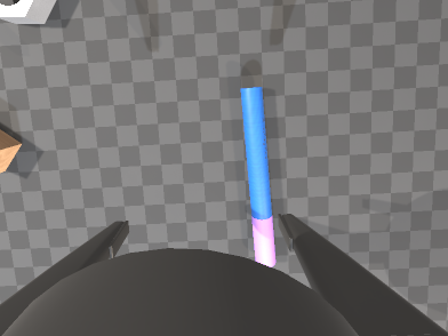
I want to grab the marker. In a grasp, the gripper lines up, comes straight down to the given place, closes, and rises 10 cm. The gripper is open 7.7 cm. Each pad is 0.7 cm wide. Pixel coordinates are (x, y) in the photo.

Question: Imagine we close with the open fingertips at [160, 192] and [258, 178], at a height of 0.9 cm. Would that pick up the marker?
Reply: No.
